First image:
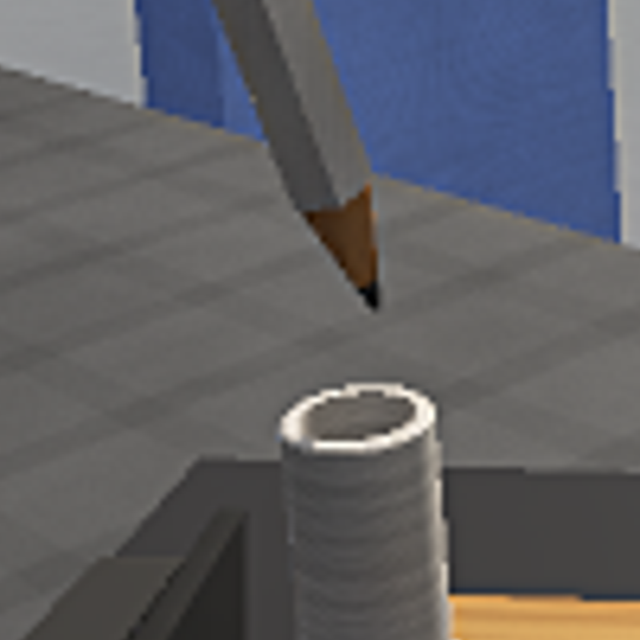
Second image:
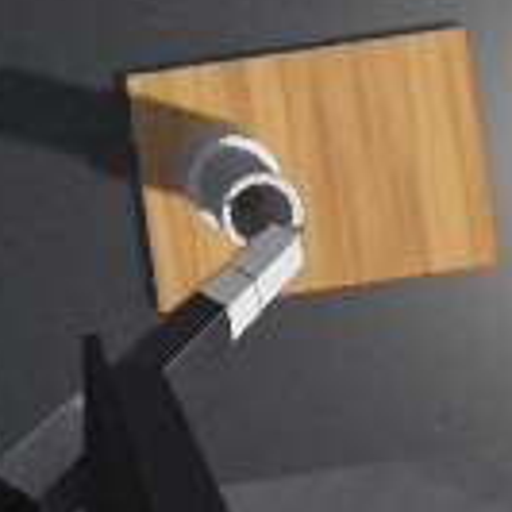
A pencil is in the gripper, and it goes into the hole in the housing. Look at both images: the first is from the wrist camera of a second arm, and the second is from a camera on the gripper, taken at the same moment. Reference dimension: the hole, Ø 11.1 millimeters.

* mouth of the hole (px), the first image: (356, 416)
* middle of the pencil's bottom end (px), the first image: (376, 307)
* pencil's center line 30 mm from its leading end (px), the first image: (285, 64)
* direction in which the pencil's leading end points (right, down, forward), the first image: [0.19, 0.81, 0.55]
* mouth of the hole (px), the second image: (261, 214)
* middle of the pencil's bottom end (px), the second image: (300, 227)
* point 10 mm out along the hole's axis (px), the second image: (273, 227)
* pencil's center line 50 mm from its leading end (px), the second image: (217, 309)
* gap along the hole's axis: 8.7 mm
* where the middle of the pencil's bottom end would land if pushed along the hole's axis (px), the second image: (289, 215)
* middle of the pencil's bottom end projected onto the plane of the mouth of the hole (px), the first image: (383, 395)
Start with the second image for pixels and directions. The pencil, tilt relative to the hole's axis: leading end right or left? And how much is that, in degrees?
right, 26 degrees
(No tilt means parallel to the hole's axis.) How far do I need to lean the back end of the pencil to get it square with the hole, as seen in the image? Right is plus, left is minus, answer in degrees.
26°
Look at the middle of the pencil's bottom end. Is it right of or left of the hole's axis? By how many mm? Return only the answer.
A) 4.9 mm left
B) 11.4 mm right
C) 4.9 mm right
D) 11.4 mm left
C
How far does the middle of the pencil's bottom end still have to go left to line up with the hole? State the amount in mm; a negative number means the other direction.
4.9
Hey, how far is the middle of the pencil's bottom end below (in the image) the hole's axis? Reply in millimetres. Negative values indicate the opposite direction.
0.3
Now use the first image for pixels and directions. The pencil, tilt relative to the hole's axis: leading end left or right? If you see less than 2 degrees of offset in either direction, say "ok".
right
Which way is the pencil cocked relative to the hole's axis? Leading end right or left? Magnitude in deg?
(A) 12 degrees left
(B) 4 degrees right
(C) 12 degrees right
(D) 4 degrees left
C
